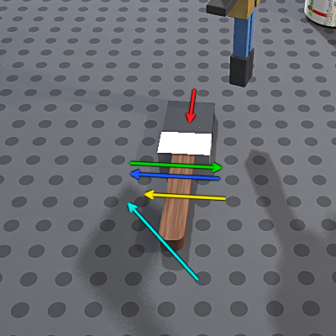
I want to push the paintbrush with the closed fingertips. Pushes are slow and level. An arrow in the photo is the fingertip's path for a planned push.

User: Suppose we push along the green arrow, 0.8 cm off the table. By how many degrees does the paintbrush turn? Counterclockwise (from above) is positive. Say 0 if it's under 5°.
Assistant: 29
